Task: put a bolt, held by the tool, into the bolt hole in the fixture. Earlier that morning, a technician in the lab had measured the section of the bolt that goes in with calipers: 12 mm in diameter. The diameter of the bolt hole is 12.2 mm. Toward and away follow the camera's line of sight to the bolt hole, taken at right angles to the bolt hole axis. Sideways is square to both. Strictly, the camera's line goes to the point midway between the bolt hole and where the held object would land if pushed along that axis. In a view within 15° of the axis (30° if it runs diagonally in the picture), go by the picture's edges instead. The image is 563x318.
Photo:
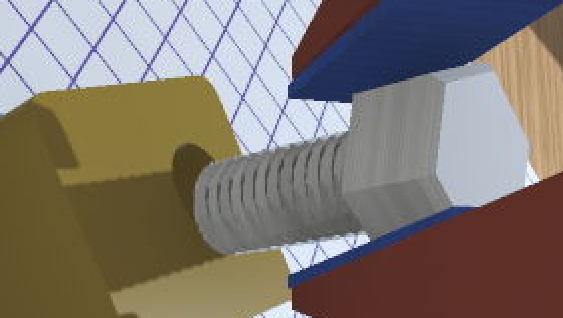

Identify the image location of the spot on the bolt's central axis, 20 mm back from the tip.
(351, 183)
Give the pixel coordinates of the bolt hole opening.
(203, 189)
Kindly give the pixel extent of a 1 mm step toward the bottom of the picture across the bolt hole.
8.1
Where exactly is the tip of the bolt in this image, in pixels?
(223, 208)
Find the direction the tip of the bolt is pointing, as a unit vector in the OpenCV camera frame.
[-0.71, 0.00, 0.71]
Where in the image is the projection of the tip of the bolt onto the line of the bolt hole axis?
(214, 183)
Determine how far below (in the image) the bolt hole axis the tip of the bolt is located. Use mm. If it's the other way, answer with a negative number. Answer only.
3
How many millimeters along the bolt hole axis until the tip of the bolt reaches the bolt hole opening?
2 mm
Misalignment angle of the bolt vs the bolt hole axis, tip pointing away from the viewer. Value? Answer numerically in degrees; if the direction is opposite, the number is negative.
13
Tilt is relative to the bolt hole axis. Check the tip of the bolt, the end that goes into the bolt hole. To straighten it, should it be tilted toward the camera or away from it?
Toward the camera
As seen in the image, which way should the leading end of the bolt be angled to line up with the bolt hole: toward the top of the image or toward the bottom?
bottom
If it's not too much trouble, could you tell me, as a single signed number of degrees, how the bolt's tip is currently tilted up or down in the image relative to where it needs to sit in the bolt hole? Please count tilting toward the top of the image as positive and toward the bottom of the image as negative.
+10°
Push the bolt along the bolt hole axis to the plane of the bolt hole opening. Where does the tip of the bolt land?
(213, 213)
